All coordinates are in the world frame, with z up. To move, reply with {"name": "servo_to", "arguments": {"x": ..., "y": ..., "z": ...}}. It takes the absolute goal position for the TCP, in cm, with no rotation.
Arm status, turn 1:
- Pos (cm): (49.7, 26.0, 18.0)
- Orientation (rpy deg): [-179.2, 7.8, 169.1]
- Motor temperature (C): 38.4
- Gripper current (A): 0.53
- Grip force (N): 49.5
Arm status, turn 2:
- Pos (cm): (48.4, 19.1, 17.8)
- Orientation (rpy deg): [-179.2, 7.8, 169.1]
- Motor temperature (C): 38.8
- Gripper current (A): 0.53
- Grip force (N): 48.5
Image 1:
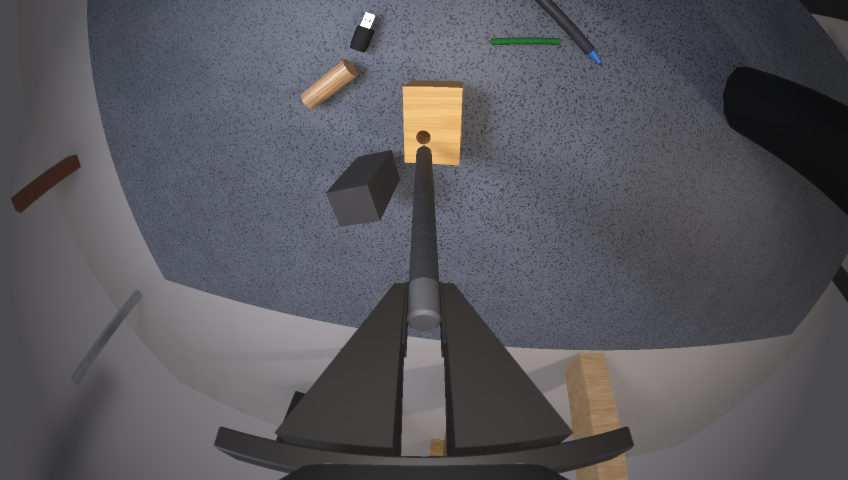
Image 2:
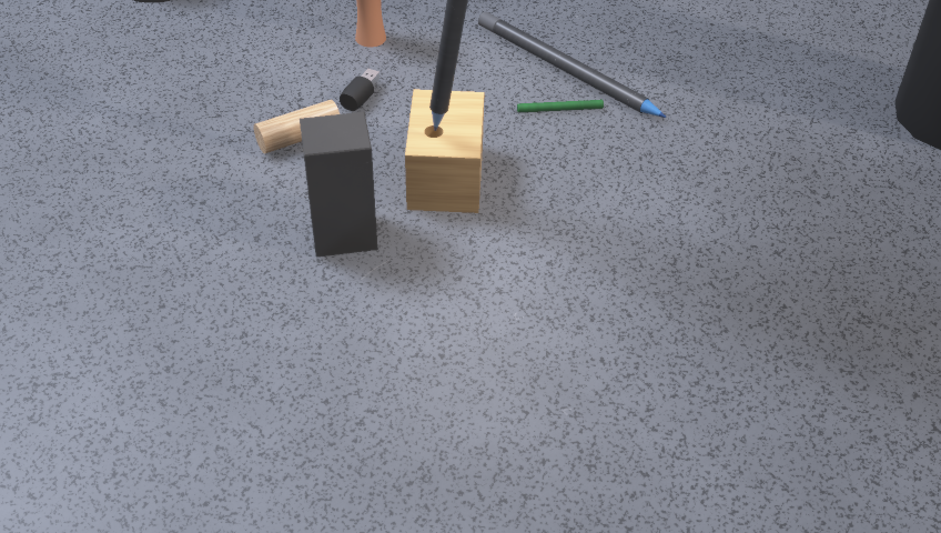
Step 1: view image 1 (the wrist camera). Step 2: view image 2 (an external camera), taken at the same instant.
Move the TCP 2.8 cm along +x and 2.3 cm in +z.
{"name": "servo_to", "arguments": {"x": 51.2, "y": 19.1, "z": 20.1}}
